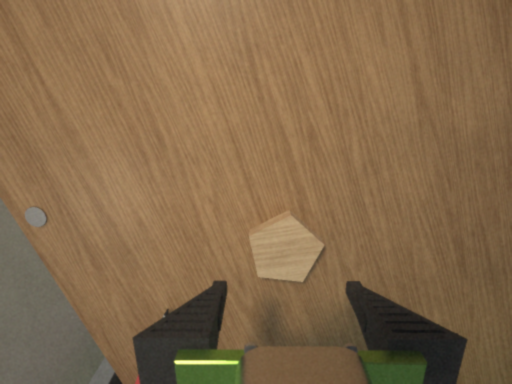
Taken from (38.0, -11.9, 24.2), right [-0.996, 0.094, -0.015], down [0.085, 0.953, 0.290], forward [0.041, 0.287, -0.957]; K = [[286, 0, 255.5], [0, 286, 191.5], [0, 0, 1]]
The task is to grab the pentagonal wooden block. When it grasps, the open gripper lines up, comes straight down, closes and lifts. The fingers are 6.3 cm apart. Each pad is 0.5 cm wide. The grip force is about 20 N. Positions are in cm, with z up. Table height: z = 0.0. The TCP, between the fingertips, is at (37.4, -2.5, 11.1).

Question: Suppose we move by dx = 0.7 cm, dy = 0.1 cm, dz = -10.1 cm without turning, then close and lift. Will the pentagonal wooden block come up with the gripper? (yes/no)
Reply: no
